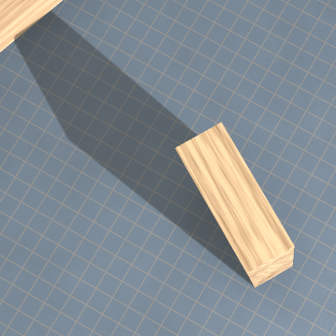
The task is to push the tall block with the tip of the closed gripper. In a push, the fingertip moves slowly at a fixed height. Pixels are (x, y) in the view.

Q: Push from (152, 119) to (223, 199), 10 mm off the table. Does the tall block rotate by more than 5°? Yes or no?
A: No
